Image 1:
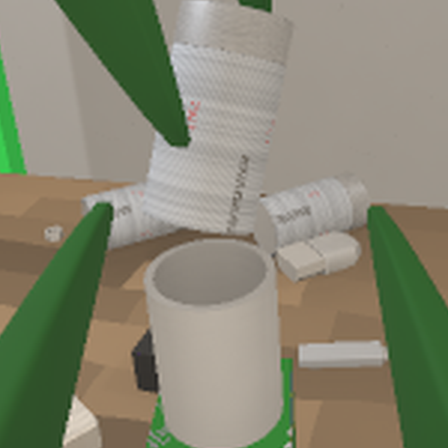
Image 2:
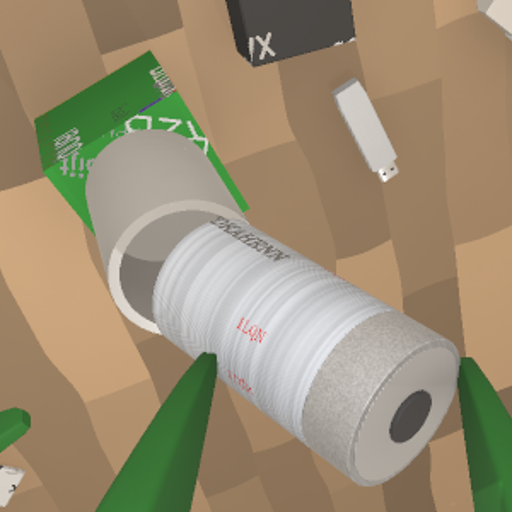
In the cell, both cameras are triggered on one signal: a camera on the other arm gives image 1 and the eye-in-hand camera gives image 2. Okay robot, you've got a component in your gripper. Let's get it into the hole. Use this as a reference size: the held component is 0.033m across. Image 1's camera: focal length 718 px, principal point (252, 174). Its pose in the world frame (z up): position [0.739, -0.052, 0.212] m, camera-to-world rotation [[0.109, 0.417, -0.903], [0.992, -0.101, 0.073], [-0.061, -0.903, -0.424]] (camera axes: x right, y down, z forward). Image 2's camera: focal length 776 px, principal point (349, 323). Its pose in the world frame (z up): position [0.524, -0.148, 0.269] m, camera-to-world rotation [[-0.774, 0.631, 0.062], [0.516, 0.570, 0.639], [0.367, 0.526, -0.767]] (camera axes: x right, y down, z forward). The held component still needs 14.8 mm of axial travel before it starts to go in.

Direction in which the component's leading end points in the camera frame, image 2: [-0.72, -0.45, 0.53]
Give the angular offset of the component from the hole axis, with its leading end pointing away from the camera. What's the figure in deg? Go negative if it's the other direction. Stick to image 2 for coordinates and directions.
-11
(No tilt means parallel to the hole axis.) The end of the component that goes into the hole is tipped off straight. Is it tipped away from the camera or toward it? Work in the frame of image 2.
toward
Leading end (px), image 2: (211, 283)
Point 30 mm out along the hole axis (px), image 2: (216, 335)
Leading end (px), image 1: (197, 220)
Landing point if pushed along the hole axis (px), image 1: (202, 264)
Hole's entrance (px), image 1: (209, 272)
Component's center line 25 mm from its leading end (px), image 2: (282, 331)
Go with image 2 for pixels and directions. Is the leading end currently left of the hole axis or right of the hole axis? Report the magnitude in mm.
3.8 mm right
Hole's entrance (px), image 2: (188, 271)
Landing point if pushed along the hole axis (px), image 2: (197, 254)
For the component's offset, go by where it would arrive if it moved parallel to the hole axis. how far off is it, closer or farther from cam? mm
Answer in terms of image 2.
closer, 3.5 mm
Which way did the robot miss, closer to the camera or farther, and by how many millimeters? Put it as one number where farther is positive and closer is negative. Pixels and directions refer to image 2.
-3.5 mm
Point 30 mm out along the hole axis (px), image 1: (200, 180)
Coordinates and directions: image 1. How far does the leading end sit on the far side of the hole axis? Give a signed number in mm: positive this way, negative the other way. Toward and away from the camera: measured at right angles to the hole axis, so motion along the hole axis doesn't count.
4.8
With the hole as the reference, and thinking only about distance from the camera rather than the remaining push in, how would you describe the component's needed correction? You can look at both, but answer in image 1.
Closer to the camera
